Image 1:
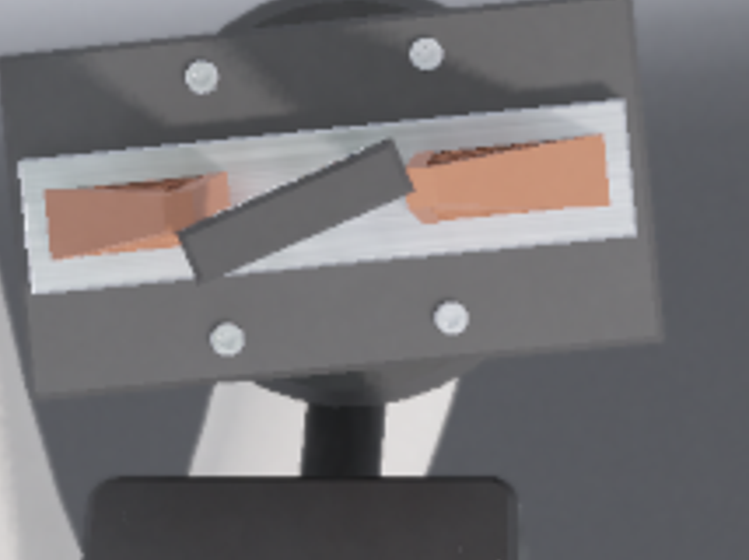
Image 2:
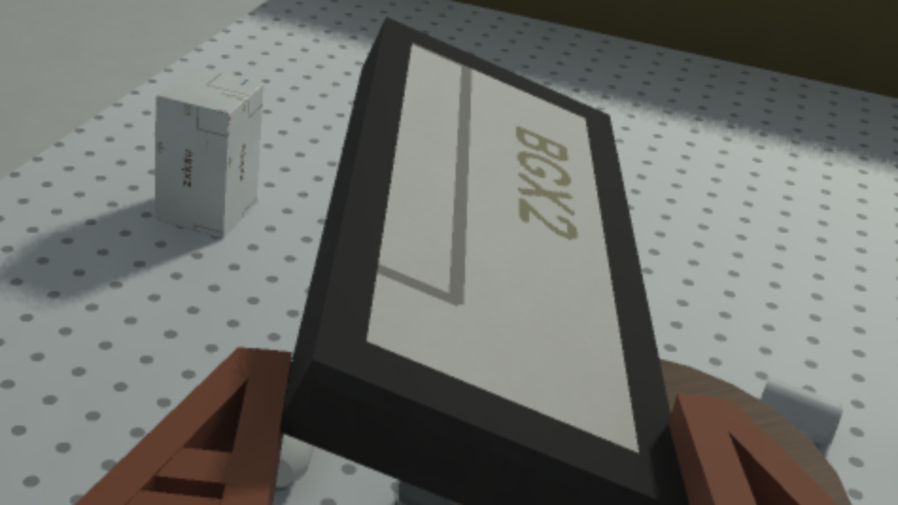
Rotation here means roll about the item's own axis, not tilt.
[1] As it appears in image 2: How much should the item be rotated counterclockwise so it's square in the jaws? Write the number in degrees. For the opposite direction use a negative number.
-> 18
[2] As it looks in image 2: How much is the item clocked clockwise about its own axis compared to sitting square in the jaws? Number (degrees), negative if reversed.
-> 18
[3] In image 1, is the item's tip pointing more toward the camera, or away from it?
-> toward
